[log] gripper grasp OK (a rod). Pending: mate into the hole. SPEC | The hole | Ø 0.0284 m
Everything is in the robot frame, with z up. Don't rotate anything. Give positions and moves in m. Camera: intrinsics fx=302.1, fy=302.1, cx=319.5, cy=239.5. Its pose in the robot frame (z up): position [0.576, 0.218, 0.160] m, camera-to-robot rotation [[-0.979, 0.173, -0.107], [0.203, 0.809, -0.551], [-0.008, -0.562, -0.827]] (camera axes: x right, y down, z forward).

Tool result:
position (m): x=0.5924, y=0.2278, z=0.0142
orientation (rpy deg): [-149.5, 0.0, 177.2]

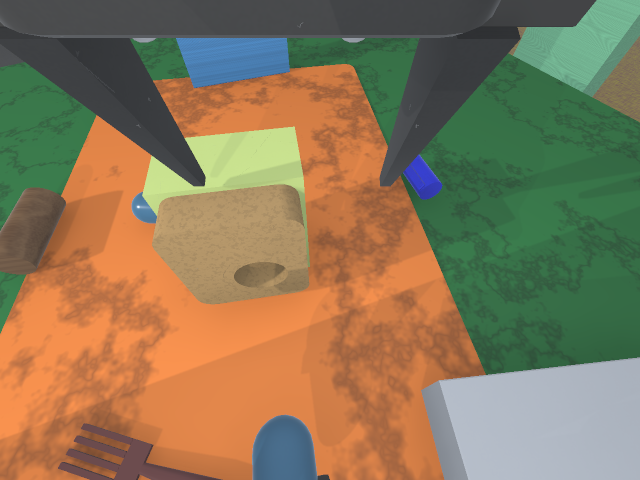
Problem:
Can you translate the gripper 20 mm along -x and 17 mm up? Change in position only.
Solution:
x=-0.0200, y=0.0000, z=0.0170
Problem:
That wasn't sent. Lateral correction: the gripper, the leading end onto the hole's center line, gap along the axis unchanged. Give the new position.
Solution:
x=0.5975, y=0.2275, z=0.0127
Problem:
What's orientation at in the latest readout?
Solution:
[-149.5, 0.0, 177.2]
